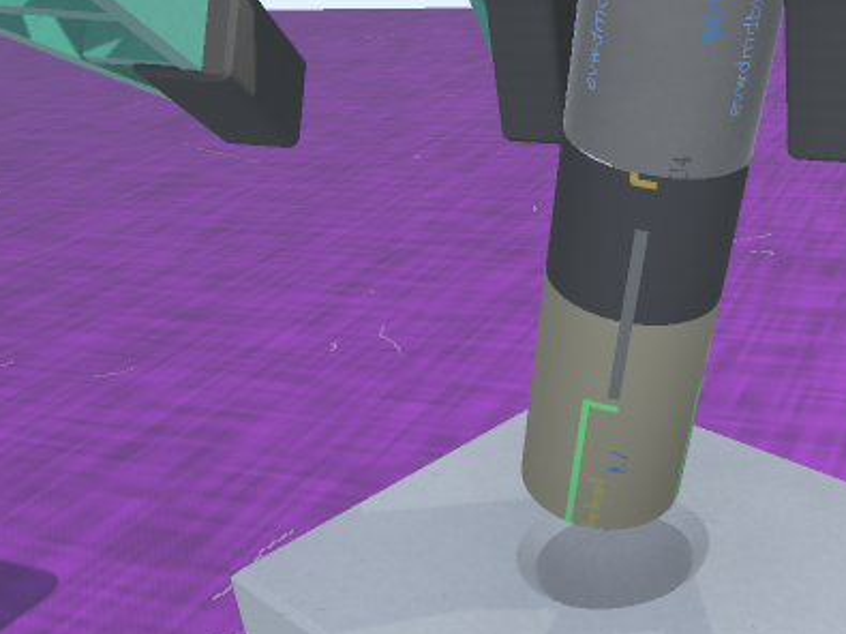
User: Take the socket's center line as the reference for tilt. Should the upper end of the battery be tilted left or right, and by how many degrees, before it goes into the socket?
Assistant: Left, 12 degrees
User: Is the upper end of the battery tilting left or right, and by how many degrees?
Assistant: Right, 12 degrees
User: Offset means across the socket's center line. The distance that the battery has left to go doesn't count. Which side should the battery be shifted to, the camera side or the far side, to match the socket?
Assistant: The camera side, 1.1 mm.
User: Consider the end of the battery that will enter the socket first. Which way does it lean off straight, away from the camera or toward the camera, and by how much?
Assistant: Away from the camera, 9°
